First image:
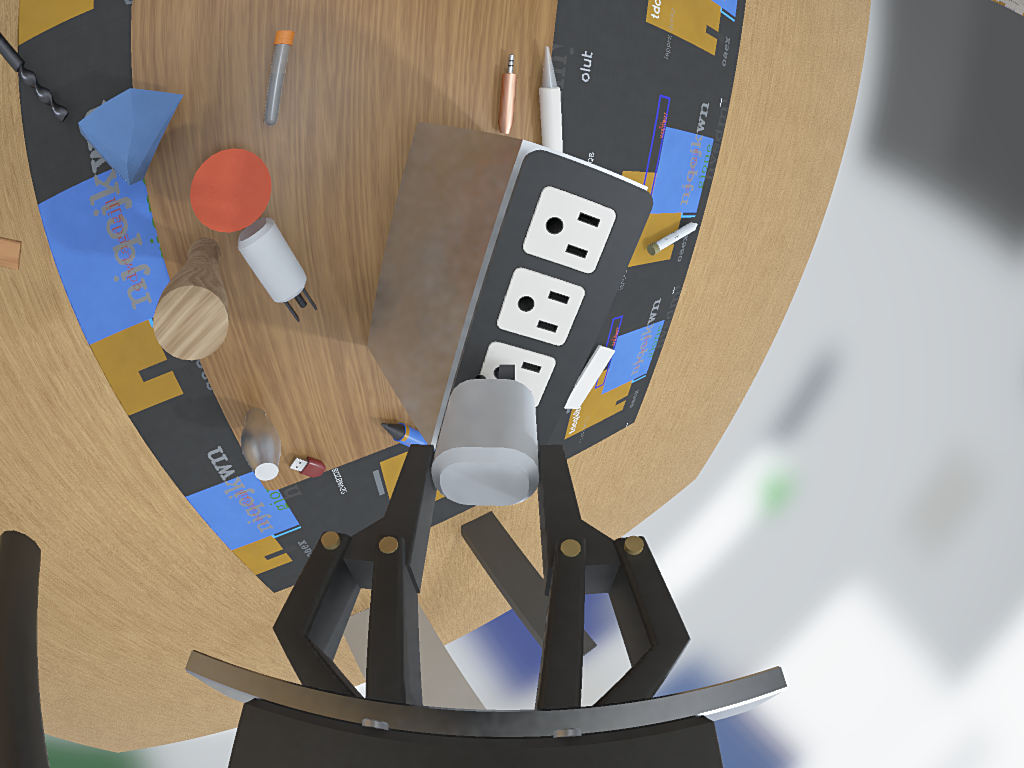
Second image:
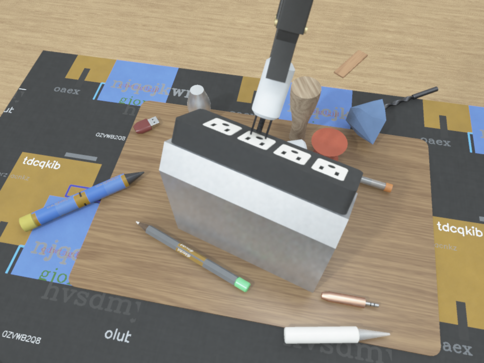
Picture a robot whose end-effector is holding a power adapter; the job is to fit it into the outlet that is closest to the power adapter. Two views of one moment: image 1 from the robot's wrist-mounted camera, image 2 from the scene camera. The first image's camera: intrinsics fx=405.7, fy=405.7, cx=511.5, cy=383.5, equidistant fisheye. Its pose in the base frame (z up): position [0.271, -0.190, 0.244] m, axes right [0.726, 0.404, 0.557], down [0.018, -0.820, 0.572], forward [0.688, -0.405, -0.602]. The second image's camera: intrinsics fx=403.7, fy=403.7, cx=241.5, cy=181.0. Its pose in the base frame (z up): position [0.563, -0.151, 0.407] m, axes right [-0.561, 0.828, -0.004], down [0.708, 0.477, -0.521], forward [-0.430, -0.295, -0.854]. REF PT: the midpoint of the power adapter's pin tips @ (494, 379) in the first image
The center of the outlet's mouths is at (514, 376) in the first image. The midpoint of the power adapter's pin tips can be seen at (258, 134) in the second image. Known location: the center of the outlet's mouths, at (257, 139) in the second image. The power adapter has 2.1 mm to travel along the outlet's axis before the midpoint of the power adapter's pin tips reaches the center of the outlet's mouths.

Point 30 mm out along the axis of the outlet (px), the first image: (516, 419)
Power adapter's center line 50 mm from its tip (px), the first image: (486, 458)
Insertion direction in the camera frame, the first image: [-0.02, -0.52, 0.85]
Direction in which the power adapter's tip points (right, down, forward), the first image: [0.01, -0.50, 0.87]
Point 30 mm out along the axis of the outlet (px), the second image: (267, 105)
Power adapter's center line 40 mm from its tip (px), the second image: (273, 88)
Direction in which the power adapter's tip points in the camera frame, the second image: [-0.28, 0.87, 0.41]
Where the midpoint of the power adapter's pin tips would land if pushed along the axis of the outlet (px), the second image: (257, 136)
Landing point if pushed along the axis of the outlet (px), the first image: (494, 376)
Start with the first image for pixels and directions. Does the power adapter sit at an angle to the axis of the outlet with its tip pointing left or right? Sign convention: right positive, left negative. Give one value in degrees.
1.7
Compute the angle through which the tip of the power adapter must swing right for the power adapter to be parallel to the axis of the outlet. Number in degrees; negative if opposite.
-1.7
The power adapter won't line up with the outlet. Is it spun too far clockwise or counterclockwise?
It's spun 17.8° too far counterclockwise.
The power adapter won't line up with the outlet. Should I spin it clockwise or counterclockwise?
Spin it 17.8° clockwise.
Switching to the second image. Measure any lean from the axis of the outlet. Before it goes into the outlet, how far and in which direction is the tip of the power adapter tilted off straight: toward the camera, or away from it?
1.8° toward the camera
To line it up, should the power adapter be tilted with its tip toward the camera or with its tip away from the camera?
Tilt it 1.8° with its tip away from the camera.
